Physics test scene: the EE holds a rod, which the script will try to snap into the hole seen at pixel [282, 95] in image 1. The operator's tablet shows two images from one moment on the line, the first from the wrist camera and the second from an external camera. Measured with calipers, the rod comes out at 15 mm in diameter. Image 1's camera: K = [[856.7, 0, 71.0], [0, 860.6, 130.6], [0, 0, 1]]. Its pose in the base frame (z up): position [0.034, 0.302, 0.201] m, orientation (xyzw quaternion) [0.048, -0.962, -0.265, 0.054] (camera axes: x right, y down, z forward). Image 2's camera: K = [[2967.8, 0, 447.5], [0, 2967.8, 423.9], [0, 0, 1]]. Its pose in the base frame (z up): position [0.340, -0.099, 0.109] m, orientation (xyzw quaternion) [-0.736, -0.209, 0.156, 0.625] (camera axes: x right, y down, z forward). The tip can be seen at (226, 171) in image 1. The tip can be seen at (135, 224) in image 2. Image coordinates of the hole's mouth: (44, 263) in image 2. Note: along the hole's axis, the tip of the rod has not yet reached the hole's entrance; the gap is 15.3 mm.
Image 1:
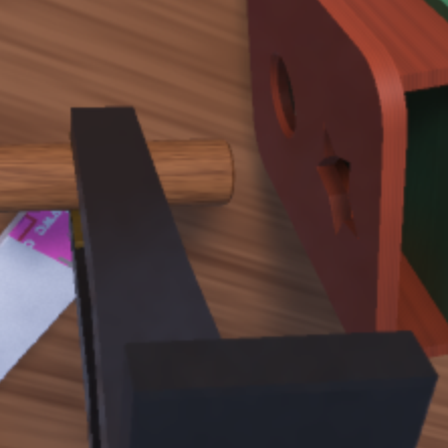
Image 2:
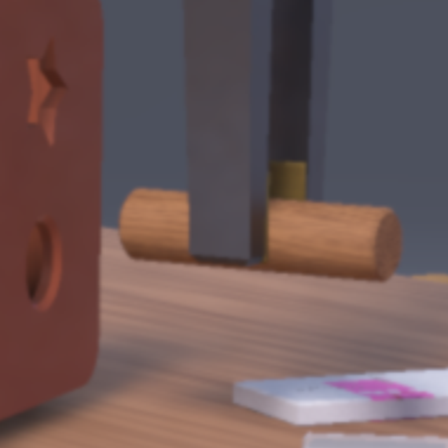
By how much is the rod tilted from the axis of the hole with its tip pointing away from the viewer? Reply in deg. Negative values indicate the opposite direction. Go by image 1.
6
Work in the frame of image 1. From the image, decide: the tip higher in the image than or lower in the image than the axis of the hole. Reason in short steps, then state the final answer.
Tip at (226, 171), hole at (282, 95)
Gap along the axis ≈ 15.3 mm
Pushed straight in, it lands at (293, 159)
Its miss has a component of 65.2 px toward the bottom of the picture
Scale that way ≈ 4.45 px/mm
Offset = 65.2 / 4.45 = 14.7 mm
=> Lower
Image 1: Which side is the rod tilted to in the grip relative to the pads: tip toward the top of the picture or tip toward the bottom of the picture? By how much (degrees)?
0°
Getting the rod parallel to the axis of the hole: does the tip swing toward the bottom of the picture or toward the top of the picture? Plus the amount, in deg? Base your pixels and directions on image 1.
Up, 8°
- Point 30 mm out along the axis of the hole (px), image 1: (151, 119)
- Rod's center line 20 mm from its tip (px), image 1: (139, 174)
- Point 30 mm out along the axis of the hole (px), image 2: (181, 272)
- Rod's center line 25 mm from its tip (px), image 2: (240, 233)
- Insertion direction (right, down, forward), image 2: [-0.97, -0.07, 0.24]
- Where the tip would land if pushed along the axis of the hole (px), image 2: (66, 220)
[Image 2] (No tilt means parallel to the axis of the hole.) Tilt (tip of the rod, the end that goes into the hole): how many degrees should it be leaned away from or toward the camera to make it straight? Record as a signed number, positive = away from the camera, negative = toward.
-10°
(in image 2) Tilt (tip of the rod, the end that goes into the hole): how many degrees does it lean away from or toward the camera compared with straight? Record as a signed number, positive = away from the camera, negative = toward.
10°
